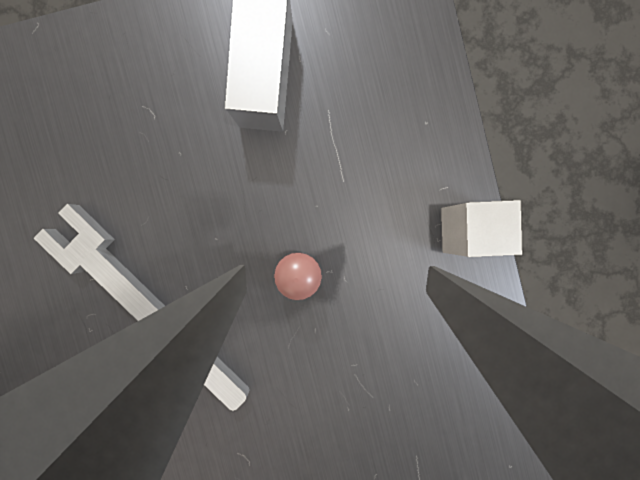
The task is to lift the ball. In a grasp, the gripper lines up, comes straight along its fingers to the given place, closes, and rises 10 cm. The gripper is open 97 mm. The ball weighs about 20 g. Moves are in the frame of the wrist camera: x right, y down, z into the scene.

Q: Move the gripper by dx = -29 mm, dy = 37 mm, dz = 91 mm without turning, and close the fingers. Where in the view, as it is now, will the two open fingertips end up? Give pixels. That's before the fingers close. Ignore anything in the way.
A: (241, 304) and (351, 304)

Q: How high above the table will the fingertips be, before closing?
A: 17 mm

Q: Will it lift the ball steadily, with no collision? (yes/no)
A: no

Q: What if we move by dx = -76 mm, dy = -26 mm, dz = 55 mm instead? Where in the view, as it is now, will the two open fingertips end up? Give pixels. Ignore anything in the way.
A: (164, 232) and (295, 232)

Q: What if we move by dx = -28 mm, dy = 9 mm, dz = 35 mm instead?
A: (217, 283) and (363, 283)

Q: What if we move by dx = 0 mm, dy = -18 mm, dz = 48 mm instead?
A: (264, 243) and (400, 244)

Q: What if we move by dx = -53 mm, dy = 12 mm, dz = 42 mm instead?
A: (187, 286) and (326, 287)

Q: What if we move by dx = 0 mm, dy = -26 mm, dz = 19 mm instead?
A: (254, 229) and (414, 230)

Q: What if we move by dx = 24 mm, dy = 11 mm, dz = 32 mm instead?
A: (296, 287) and (444, 287)

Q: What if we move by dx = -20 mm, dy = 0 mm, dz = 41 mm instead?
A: (234, 269) and (374, 269)

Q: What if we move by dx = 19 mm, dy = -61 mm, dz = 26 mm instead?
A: (286, 174) and (439, 175)
